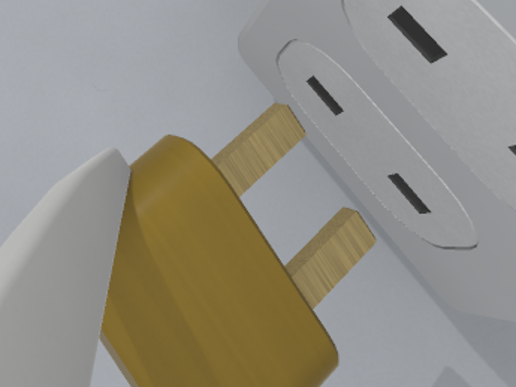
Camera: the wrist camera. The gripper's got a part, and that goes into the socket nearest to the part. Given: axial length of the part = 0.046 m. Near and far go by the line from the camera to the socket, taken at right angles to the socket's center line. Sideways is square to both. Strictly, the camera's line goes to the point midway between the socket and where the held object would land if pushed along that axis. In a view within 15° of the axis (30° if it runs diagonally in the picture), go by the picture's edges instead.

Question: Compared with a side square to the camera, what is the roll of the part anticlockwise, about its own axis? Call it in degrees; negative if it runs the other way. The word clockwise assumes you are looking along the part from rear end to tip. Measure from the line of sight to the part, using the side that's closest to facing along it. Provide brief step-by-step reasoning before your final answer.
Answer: Across its tip, its midline runs from (282, 101) to (371, 237)
Square to the camera, that would run from (269, 106) to (389, 238)
So it's rolled about 27° clockwise
Answer: -27
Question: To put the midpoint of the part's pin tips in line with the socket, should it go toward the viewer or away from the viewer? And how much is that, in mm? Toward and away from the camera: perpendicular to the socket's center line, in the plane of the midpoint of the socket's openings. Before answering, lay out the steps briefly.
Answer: Tip at (326, 169), socket at (365, 143)
Gap along the axis ≈ 11.3 mm
Pushed straight in, it lands at (372, 128)
Its miss has a component of 15.1 px toward the viewer
Scale that way ≈ 1.7 px/mm
Offset = 15.1 / 1.7 = 8.9 mm
Answer: 8.9 mm away
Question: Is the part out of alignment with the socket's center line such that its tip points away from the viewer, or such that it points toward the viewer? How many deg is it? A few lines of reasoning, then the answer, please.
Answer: If it were straight, the part would be seen about 75° from end-on
It's seen about 70° from end-on
Its rear end leans 75 - 70 = 5° toward the viewer, so its tip points away from the viewer
Answer: 5 deg away
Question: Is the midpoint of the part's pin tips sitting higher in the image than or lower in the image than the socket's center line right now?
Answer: higher
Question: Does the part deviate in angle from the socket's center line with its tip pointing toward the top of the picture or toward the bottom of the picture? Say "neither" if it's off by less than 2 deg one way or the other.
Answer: neither
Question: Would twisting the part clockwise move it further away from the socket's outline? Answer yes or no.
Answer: Yes
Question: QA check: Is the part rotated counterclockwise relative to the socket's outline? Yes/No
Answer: No
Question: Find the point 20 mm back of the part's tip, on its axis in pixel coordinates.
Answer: (244, 249)
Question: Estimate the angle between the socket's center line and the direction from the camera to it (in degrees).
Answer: 72
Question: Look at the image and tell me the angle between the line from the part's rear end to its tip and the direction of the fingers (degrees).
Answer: 61
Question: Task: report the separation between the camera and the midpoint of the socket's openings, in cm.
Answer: 16.3 cm
